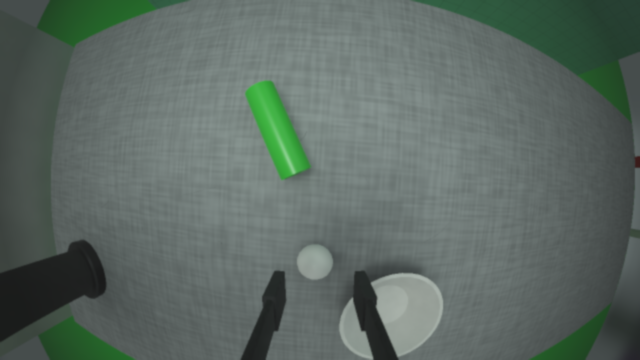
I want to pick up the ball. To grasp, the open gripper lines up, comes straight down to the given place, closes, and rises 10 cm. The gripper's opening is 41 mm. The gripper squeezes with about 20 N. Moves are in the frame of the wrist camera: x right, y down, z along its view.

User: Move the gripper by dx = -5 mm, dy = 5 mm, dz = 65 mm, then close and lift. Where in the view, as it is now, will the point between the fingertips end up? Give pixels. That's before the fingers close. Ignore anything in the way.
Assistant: (314, 259)

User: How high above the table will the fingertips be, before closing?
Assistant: 18 mm

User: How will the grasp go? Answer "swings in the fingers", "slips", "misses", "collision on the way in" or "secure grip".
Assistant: secure grip

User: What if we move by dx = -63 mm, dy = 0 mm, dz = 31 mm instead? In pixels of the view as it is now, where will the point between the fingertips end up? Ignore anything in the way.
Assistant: (236, 265)

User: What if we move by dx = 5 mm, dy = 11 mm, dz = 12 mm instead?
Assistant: (326, 293)

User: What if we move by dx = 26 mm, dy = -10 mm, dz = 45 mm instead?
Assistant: (353, 249)

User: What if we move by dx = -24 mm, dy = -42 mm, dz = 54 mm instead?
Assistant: (289, 207)
